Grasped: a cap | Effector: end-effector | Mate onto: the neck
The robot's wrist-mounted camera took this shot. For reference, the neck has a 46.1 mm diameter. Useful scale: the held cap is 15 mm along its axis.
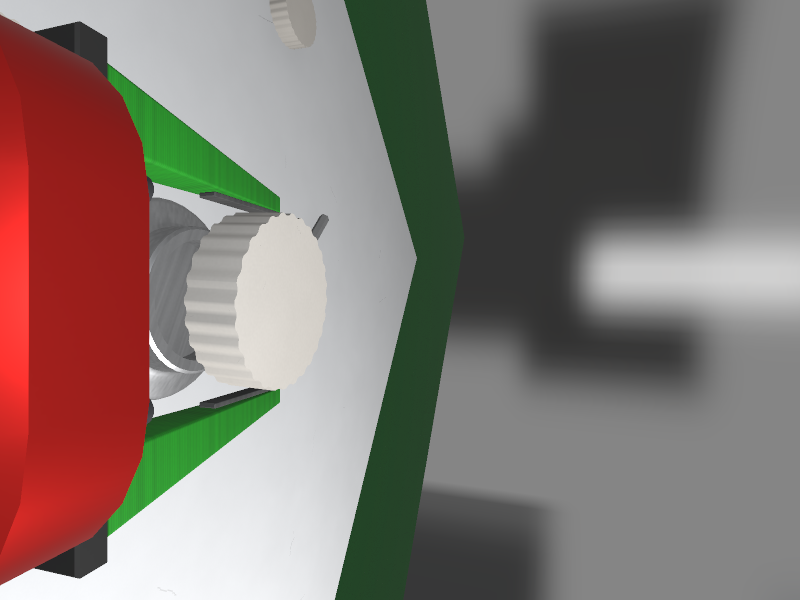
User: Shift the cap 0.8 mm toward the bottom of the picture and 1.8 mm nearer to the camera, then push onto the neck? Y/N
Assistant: No. That move goes the wrong way. Shift the cap 0.8 mm toward the bottom of the picture and 1.8 mm further from the camera. Then push it straight on.

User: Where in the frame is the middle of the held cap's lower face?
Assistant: [245, 298]

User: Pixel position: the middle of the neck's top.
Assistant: [201, 300]

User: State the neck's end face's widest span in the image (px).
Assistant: 141 px

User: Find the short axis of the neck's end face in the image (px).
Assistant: 98 px

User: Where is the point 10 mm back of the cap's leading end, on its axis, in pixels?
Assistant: [274, 300]

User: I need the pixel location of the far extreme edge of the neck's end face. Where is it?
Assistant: [244, 301]

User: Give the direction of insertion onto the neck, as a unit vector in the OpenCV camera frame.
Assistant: [-0.96, -0.03, 0.29]

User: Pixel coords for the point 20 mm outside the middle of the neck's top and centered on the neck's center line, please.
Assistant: [257, 301]

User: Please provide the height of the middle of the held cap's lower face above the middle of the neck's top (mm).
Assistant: 17.1 mm

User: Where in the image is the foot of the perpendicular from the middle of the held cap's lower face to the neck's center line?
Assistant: [248, 301]

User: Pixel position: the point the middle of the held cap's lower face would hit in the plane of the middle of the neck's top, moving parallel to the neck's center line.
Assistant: [197, 297]
